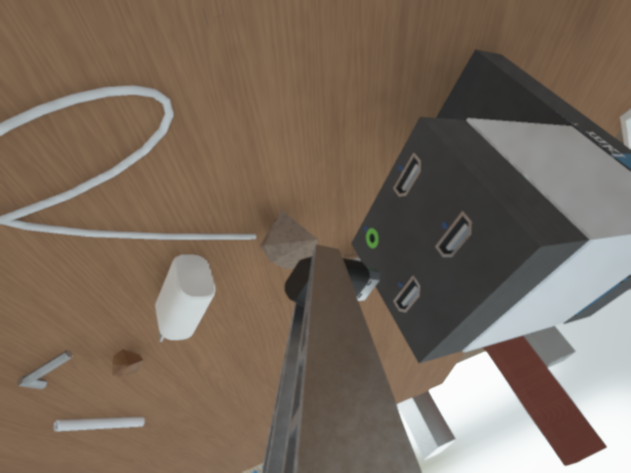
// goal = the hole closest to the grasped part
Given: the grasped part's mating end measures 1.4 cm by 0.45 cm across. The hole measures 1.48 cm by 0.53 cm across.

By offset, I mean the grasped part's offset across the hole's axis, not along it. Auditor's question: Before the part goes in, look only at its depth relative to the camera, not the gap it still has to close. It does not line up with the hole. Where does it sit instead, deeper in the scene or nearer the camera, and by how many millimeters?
Deeper in the scene, 3.6 mm
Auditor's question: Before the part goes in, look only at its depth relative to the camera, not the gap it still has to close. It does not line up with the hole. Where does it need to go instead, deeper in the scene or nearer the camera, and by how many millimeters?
Nearer the camera, 3.6 mm
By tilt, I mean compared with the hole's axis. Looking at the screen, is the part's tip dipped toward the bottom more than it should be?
Yes
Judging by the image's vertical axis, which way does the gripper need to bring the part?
Down
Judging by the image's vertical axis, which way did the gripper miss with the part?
Up
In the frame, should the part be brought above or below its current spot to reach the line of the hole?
Below
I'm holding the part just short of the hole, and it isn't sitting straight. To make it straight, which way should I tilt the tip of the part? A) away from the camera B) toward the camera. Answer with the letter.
B
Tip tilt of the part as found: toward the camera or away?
As found, the tip is tilted 17° away from the camera.
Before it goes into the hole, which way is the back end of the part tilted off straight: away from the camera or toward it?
The back end is tilted 17° toward the camera.
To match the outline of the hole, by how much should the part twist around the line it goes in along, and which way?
Clockwise, 10°.
